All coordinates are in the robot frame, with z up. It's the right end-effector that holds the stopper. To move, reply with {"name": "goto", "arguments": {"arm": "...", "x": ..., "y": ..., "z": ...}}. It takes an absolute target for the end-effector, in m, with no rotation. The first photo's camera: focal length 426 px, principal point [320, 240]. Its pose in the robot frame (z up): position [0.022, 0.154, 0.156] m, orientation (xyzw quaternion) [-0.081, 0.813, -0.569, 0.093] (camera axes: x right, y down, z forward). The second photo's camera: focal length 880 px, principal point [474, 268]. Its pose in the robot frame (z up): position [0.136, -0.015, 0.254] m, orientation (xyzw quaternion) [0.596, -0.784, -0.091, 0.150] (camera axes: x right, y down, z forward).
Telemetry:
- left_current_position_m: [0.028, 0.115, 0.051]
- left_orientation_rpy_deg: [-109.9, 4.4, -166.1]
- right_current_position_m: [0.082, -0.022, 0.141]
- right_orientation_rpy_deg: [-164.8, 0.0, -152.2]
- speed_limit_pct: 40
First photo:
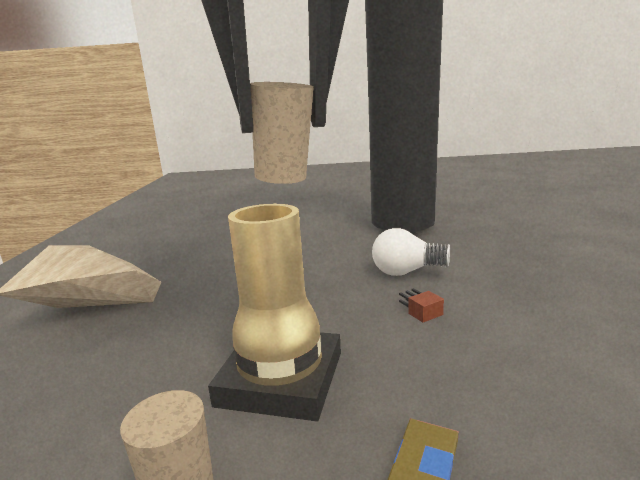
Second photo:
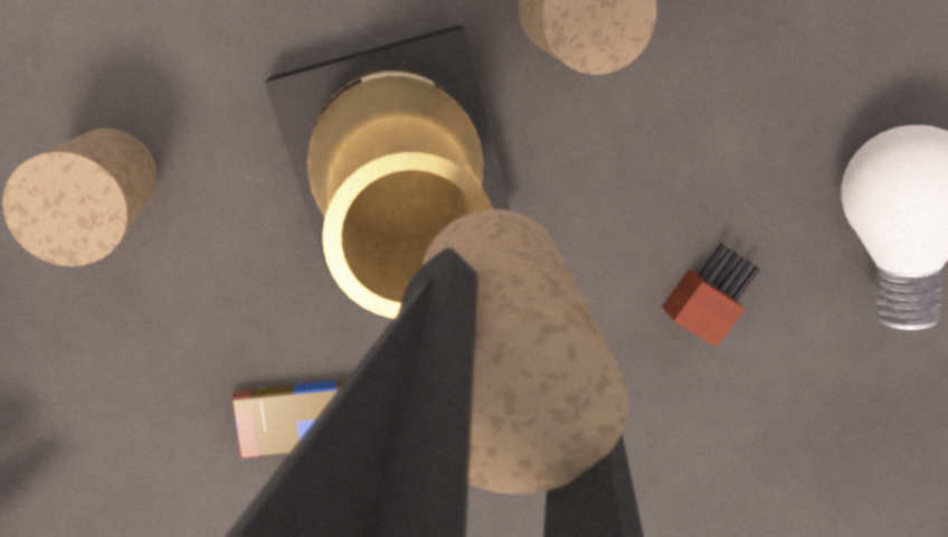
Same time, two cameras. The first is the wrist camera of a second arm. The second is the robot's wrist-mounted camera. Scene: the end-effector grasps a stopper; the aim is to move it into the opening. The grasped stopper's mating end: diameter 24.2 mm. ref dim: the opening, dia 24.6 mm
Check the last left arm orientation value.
[-109.9, 4.4, -166.1]
